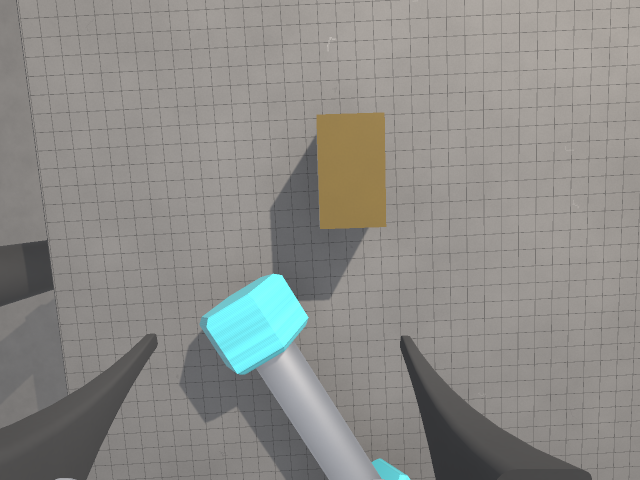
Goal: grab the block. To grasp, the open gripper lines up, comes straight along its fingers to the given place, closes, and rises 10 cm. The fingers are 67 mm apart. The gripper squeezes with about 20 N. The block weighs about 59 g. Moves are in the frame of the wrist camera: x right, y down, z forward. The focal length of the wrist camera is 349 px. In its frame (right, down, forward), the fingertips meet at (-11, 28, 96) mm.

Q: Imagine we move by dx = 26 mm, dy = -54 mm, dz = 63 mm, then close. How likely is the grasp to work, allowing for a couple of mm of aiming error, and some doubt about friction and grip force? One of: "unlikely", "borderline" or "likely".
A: borderline
